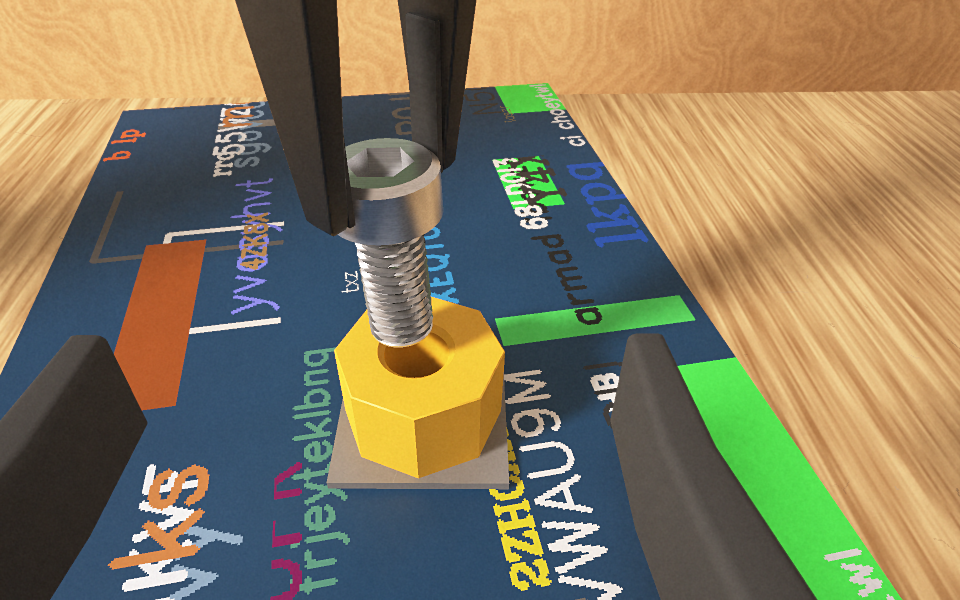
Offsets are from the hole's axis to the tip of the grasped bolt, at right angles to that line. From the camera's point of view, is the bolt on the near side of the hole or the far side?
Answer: The far side.

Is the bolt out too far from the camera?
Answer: Yes

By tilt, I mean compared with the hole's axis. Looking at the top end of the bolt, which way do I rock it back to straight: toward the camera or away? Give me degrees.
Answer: Toward the camera, 2°

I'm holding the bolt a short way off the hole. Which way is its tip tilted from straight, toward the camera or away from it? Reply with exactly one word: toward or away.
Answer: toward

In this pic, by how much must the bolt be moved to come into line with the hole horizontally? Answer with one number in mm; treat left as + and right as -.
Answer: -3.9 mm

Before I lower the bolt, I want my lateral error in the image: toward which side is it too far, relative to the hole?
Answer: The left.

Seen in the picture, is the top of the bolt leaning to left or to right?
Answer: left
